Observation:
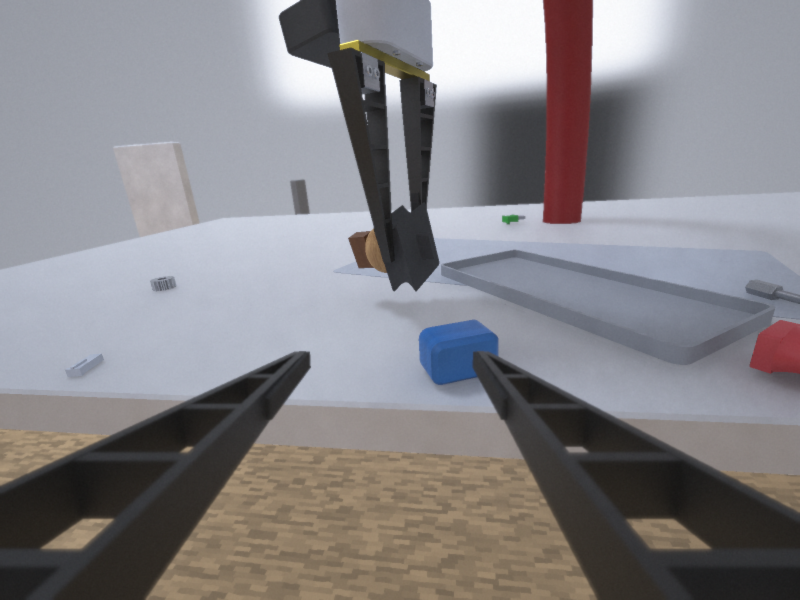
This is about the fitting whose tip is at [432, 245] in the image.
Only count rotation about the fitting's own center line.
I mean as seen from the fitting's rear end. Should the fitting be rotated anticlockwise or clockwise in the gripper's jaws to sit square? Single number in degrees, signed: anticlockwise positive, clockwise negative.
13

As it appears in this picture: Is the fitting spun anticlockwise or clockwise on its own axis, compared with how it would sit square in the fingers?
Anticlockwise
